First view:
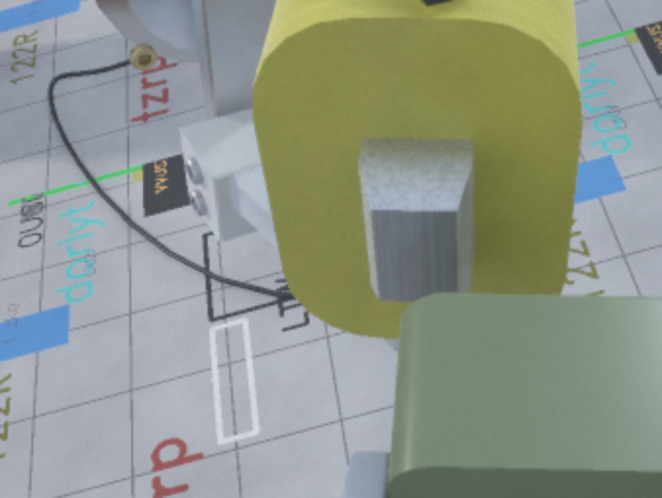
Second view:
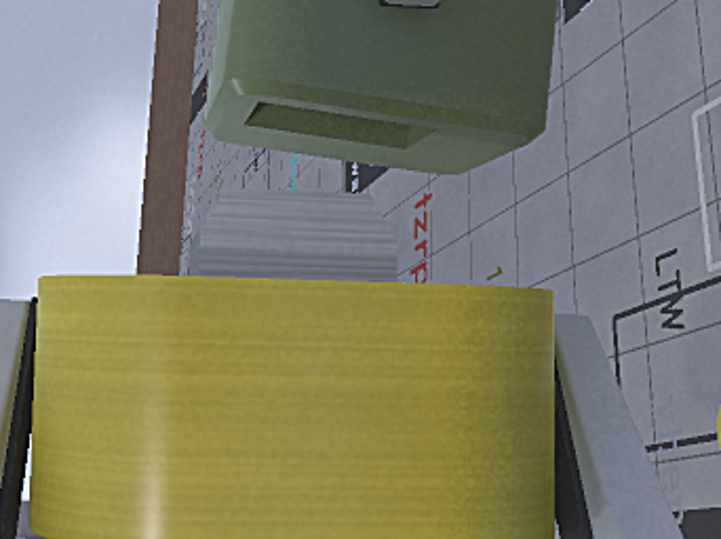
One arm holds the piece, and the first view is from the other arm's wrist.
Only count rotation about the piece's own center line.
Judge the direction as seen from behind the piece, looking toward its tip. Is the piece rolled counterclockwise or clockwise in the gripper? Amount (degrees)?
Clockwise, 6 degrees
